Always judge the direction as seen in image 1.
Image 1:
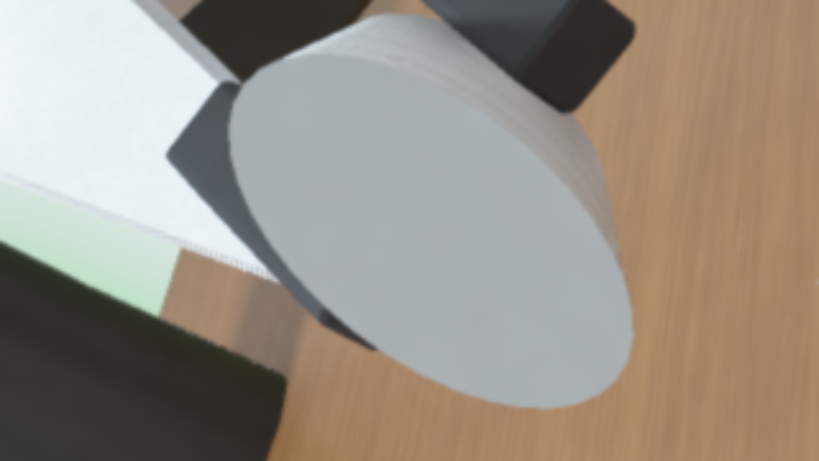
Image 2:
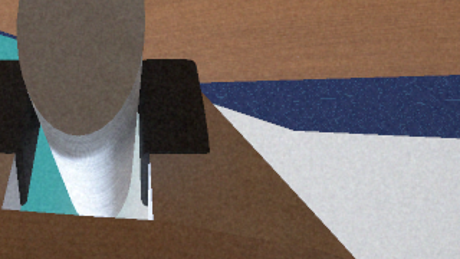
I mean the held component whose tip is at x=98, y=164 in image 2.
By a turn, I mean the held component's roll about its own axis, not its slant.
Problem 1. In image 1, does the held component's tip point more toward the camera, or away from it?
toward
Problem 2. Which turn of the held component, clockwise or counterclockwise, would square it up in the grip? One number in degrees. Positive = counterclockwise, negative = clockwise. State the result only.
0
